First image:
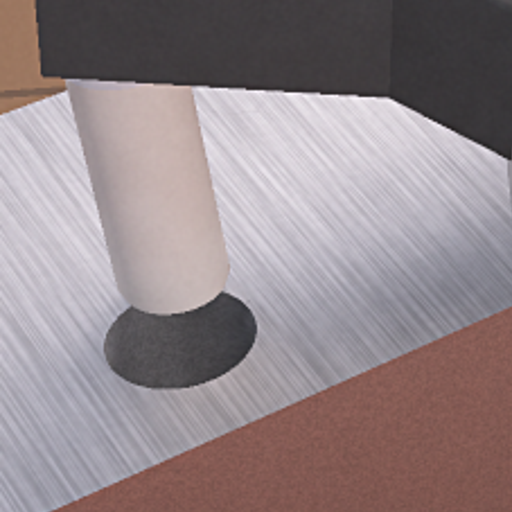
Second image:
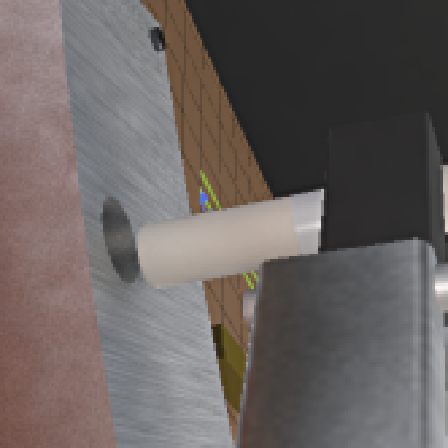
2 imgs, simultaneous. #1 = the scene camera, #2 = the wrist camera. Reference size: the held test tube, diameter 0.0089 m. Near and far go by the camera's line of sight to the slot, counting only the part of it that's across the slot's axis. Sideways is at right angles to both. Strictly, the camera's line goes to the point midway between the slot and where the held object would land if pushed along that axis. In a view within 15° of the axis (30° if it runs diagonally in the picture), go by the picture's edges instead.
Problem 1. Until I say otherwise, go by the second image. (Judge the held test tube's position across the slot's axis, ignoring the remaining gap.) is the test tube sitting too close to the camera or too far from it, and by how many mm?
too far from the camera, 3 mm
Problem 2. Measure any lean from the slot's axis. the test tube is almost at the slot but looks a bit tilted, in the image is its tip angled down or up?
its tip is angled up.
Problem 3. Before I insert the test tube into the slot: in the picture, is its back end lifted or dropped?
Dropped
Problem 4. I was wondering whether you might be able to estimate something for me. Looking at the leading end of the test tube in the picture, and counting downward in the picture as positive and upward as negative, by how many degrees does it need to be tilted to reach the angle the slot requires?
+3.6°
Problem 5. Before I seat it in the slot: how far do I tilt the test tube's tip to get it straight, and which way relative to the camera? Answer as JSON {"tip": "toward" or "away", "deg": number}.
{"tip": "away", "deg": 4.3}
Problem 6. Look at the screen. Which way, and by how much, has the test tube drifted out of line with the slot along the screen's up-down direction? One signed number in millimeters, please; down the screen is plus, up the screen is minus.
+3 mm
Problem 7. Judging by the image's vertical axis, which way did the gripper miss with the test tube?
Down
